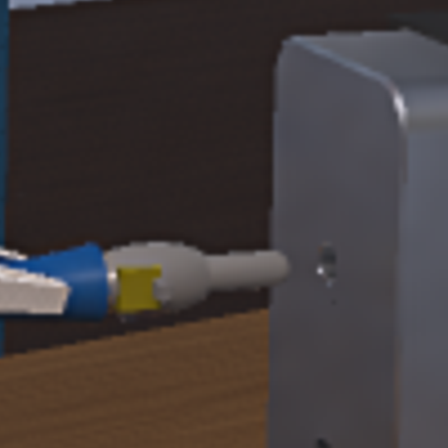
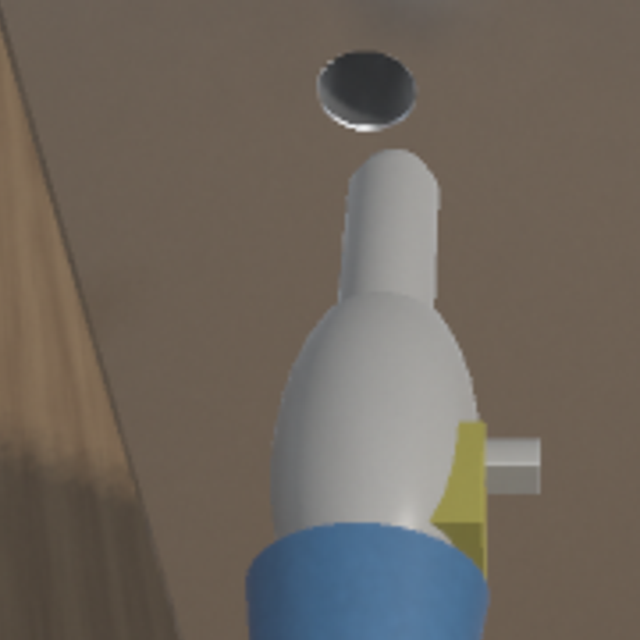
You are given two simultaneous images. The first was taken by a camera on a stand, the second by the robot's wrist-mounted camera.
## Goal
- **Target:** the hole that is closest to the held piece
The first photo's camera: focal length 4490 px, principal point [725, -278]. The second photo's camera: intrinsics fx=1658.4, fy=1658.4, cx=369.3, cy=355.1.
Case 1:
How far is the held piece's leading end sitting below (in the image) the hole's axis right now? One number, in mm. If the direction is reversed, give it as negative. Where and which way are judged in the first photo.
0

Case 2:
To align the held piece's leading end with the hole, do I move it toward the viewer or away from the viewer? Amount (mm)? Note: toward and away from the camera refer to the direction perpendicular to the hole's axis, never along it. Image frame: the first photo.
2 mm away

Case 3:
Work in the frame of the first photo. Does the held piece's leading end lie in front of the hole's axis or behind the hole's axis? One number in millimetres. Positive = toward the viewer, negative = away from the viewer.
2

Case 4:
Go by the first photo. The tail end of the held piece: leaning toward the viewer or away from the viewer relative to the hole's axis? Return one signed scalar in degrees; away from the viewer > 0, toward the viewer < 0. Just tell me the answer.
0

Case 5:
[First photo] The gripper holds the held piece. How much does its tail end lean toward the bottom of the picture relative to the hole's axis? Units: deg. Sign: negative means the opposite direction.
0

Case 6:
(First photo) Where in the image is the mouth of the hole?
[328, 262]

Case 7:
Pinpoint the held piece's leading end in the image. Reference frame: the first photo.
[283, 267]

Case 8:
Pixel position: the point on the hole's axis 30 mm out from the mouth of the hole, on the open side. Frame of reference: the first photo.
[143, 278]

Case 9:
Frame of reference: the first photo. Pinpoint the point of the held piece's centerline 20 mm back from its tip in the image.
[160, 278]

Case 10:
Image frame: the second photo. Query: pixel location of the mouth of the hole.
[366, 91]

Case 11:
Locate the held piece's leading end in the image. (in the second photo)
[394, 173]

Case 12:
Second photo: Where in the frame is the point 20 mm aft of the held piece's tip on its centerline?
[377, 427]

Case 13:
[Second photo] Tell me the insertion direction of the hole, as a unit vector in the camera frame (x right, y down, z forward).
[0.06, -0.75, 0.66]

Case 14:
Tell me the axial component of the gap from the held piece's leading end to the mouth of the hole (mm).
8

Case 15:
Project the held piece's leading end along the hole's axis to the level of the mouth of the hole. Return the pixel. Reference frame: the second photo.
[400, 86]

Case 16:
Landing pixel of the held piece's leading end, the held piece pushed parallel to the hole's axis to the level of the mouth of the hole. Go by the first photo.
[333, 263]

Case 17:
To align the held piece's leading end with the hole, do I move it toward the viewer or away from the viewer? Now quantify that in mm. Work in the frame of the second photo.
1 mm away

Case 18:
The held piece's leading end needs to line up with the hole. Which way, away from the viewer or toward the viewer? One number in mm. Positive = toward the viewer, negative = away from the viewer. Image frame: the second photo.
-1
